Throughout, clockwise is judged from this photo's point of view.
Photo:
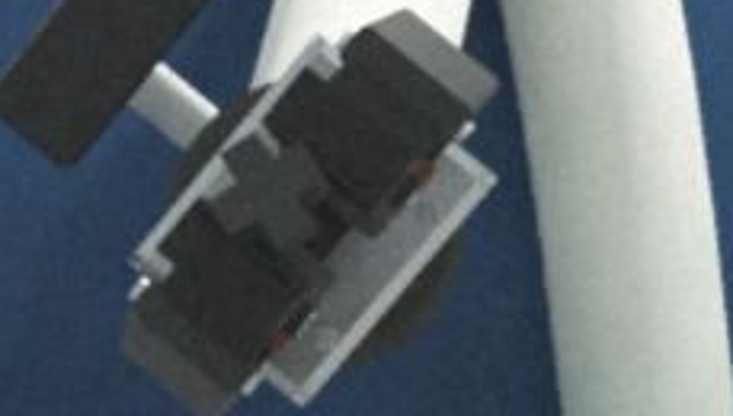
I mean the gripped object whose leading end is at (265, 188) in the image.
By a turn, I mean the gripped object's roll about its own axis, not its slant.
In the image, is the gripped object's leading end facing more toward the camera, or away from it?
toward

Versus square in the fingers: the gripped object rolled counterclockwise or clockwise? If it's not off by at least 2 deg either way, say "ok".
clockwise
